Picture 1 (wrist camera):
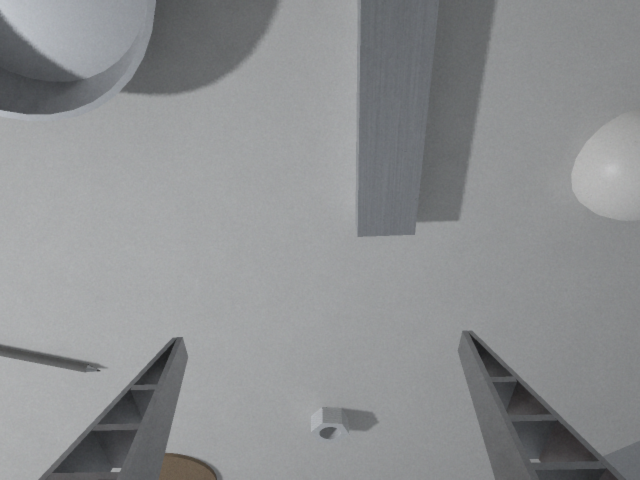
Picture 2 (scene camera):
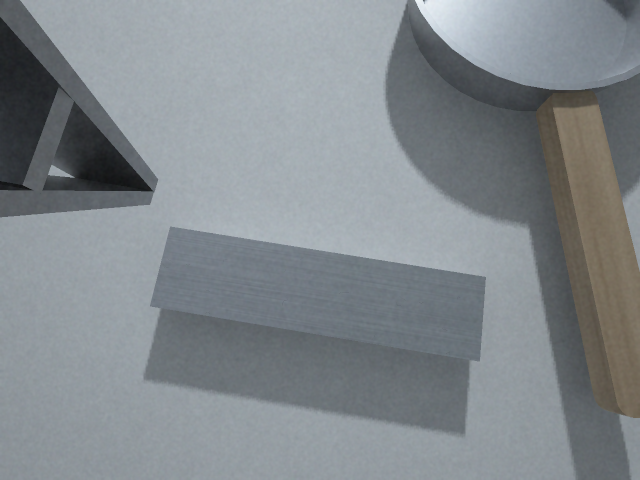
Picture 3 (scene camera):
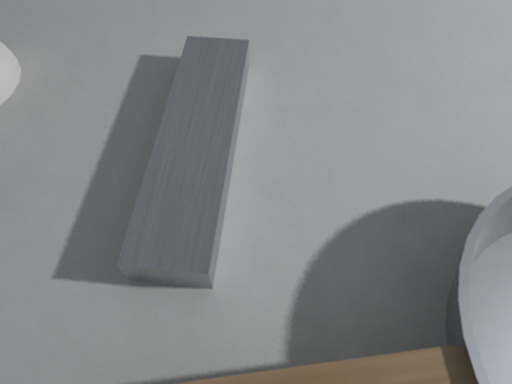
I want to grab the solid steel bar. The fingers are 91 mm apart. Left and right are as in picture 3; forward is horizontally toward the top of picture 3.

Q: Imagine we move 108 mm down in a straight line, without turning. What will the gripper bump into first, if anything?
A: Nothing
